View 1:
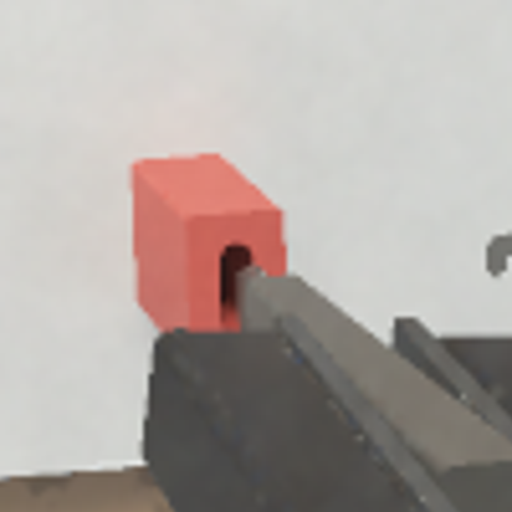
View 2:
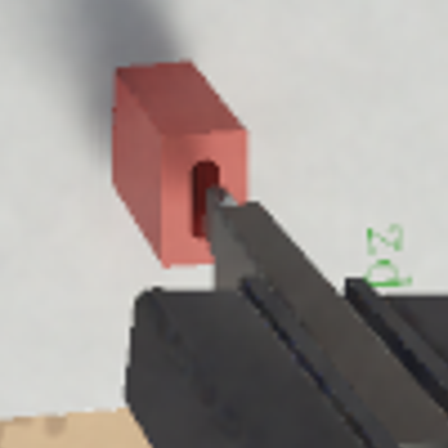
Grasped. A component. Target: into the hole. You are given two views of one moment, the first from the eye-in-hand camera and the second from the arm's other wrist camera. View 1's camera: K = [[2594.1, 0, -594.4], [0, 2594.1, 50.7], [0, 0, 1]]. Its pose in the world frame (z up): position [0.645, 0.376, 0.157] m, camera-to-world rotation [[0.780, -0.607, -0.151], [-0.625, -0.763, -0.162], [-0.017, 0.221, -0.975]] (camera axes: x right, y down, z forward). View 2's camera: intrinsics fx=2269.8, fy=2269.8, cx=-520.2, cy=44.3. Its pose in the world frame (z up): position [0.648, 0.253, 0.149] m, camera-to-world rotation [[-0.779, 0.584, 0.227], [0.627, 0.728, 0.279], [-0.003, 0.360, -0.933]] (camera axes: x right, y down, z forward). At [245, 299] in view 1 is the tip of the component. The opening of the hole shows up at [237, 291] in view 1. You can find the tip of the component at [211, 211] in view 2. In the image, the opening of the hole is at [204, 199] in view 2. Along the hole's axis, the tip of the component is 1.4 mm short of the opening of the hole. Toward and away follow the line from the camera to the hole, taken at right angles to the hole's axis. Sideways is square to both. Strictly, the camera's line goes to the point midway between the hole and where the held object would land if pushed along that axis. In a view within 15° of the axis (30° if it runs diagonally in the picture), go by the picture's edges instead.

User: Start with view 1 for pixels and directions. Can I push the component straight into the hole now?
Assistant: Yes. It's lined up and straight, so push it straight in.
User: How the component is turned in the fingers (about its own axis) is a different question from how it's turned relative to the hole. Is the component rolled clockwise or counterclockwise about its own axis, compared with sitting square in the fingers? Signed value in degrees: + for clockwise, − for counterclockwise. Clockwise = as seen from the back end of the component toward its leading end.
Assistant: -7
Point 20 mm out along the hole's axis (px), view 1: [378, 440]
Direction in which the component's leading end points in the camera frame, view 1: [0.02, -0.22, 0.98]
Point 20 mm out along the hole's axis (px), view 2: [328, 377]
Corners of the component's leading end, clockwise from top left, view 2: [205, 187], [218, 186], [217, 234], [204, 235]
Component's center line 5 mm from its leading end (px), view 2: [239, 251]
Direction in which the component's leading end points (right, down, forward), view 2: [0.00, -0.36, 0.93]
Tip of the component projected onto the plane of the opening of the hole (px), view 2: [204, 200]
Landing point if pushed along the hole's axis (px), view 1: [237, 290]
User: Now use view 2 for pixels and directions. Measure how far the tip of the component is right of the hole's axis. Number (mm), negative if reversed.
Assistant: 0.0
